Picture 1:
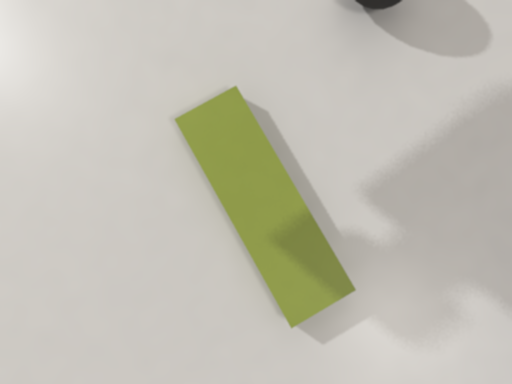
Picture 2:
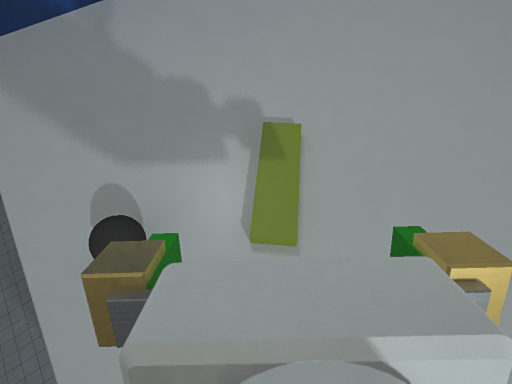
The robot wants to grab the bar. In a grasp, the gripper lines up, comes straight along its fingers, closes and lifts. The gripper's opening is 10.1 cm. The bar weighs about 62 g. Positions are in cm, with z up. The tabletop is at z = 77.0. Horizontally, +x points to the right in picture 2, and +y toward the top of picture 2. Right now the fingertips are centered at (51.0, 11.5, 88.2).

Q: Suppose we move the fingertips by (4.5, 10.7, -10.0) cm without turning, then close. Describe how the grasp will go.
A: A finger hits the bar on the way in.

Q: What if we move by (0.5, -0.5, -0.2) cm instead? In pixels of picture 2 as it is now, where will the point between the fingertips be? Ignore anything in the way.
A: (295, 259)

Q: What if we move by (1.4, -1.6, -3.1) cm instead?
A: (310, 297)

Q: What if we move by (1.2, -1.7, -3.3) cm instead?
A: (305, 298)

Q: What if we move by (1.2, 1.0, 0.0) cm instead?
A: (308, 228)
